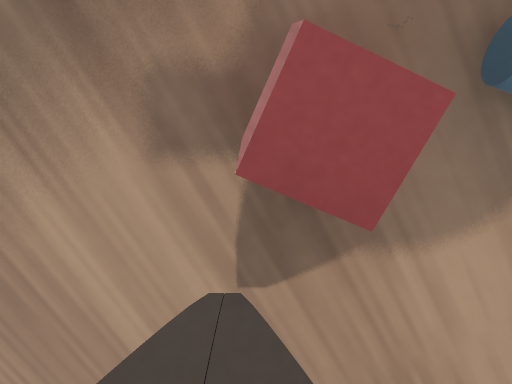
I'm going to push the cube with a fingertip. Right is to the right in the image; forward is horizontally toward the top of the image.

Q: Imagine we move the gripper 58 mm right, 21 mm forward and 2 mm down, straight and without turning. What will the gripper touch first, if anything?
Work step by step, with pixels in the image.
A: Path of the gripper's tip: [226, 313] to [465, 240]
Height above the table: 11 mm to 9 mm
Nothing is in the way.
Answer: Nothing

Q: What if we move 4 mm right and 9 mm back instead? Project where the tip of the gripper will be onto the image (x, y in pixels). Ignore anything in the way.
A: [243, 342]
